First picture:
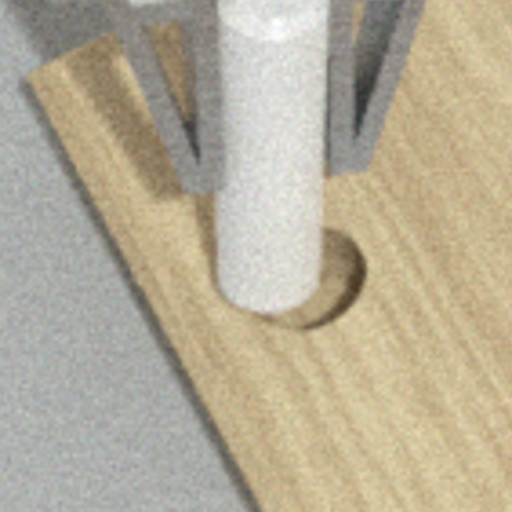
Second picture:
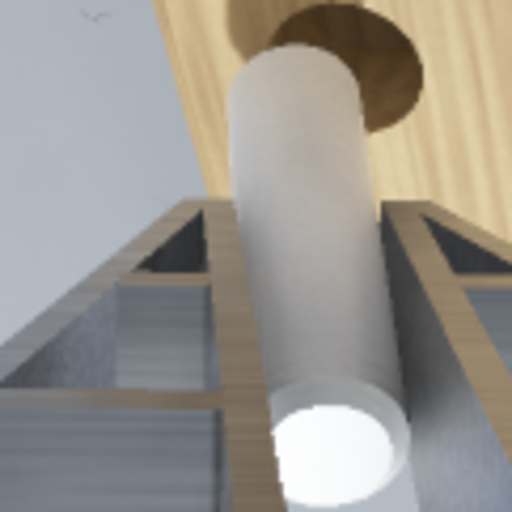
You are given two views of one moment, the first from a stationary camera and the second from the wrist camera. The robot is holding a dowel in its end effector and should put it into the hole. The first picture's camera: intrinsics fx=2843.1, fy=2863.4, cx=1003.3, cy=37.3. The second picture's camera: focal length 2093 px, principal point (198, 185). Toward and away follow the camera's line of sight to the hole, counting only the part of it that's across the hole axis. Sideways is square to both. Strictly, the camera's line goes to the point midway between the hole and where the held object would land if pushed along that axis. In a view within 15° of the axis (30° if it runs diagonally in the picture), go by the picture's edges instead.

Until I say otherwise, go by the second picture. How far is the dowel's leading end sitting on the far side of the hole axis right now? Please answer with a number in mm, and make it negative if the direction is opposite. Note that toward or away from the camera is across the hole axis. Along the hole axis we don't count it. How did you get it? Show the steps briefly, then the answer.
The second picture: tip at (292, 94), hole at (344, 70)
The first picture: tip at (268, 280), hole at (306, 277)
Let g be the gap along the axis, d the offset away from the second picture's camera, and s the offset to the right in the second picture
s ≈ -3.3 mm
In the second picture it looks 3.1 mm out along the axis: 0.61 g + 0.79 d + 0.01 s = 3.1
In the first picture it looks 1.3 mm out along the axis: 0.54 g - 0.79 d - 0.29 s = 1.3
Solving: g = 3.0 mm, d = 1.6 mm
Answer: 1.6

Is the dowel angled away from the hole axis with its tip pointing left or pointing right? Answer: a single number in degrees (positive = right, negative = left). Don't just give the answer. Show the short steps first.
Tip at (292, 94)
30 mm back along its center line: (314, 323)
If it were straight, that would be at (204, 350)
The difference has a component of 95.8 px right
At about 14.49 px/mm, that's 95.8 / 14.49 = 6.6 mm
Its back end leans asin(6.6 / 30) = 13° that way, so its tip points left
Answer: -13

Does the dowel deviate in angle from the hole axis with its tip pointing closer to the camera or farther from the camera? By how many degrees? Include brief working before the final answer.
Tip at (292, 94)
30 mm back along its center line: (314, 323)
If it were straight, that would be at (204, 350)
The difference has a component of 49.1 px closer to the camera
At about 10.31 px/mm, that's 49.1 / 10.31 = 4.8 mm
Its back end leans asin(4.8 / 30) = 9° that way, so its tip points farther from the camera
Answer: 9 degrees farther

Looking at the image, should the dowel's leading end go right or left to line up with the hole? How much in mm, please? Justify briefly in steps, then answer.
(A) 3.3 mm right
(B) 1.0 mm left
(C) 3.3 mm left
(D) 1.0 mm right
Tip at (292, 94), hole at (344, 70)
Gap along the axis ≈ 3.0 mm
Pushed straight in, it lands at (300, 73)
Its miss has a component of 40.9 px left
Scale that way ≈ 12.33 px/mm
Offset = 40.9 / 12.33 = 3.3 mm
Answer: A
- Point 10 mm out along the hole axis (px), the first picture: (286, 230)
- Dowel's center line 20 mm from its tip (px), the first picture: (270, 155)
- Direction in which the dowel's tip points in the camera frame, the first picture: [-0.19, 0.70, 0.69]
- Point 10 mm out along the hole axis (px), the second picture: (320, 146)
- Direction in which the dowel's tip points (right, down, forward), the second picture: [-0.01, -0.55, 0.83]
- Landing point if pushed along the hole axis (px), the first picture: (275, 294)

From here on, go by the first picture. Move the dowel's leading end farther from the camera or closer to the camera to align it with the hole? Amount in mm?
0.4 mm farther
